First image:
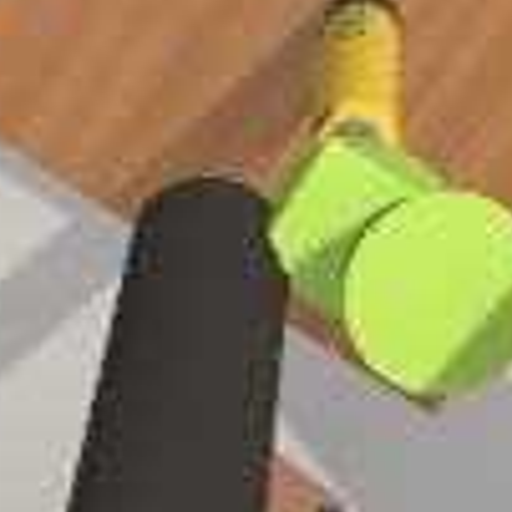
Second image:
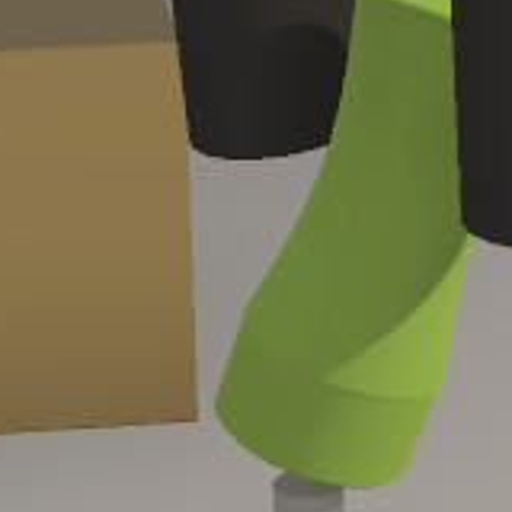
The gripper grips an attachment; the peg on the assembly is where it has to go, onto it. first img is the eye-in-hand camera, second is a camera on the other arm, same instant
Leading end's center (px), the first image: [349, 220]
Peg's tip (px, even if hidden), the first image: [350, 204]
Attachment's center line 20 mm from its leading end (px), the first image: [399, 258]
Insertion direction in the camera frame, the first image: [0.00, -0.42, 0.91]
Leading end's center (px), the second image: [310, 434]
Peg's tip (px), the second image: [308, 483]
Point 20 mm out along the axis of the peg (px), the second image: [307, 248]
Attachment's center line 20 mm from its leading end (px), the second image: [395, 210]
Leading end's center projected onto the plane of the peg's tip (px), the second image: [310, 483]
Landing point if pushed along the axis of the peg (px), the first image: [350, 202]

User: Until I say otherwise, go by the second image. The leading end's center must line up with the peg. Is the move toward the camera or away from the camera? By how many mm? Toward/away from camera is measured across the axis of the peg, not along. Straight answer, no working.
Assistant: Toward, 0.1 mm

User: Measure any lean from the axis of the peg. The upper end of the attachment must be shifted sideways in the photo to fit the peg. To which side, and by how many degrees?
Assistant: Left, 19°

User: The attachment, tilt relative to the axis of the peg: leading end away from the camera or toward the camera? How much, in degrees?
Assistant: Away, 4°

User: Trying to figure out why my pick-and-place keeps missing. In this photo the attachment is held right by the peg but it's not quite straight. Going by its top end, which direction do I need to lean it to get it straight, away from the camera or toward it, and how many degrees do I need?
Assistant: Away from the camera, 4°

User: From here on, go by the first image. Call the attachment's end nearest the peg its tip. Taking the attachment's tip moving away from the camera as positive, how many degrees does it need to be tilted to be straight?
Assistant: -14°

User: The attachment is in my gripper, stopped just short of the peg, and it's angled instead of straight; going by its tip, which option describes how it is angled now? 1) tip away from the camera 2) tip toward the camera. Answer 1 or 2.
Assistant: 1
